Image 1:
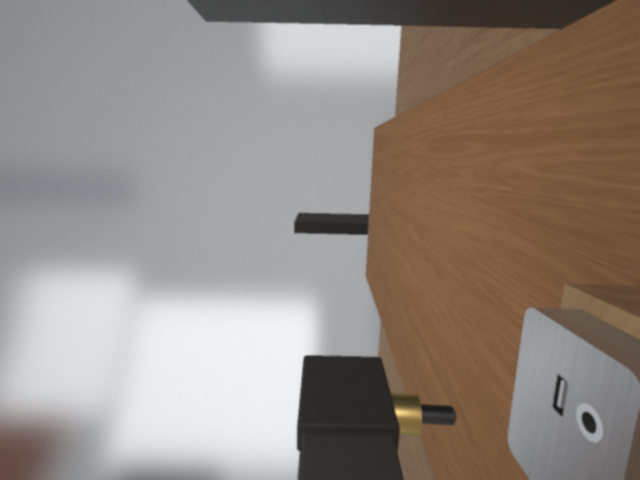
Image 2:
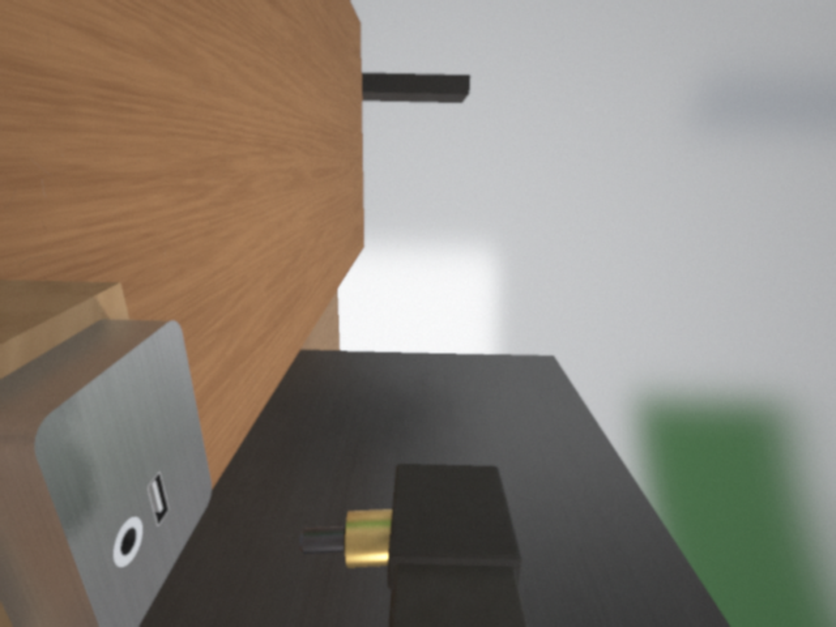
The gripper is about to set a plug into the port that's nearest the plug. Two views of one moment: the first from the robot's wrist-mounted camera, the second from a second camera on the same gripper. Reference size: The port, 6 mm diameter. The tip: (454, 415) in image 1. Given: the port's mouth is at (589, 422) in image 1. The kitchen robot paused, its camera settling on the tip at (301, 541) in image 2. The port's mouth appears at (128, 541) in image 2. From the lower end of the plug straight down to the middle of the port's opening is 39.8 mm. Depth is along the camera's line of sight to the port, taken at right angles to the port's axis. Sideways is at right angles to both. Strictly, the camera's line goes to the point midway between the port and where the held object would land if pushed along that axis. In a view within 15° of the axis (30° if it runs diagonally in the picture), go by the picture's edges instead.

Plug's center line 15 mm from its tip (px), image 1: (404, 412)
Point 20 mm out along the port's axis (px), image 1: (522, 420)
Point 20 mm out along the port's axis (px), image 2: (214, 543)
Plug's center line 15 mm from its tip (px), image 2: (365, 537)
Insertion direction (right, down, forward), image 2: [-1.00, -0.02, 0.00]
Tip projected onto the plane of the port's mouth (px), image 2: (132, 536)
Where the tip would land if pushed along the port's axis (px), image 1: (585, 418)

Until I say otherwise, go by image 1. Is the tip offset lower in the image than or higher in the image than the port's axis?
Higher

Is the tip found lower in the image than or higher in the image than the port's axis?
Higher

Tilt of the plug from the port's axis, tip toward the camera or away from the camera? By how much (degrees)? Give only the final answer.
Toward, 4 degrees

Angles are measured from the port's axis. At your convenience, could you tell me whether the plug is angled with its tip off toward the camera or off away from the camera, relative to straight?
Toward

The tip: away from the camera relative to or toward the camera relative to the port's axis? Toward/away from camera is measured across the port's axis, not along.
Away

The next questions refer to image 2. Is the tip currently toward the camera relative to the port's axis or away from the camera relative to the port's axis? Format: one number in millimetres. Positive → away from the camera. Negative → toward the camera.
1.0

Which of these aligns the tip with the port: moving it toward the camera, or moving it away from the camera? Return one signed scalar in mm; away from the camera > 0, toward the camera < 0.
-1.0
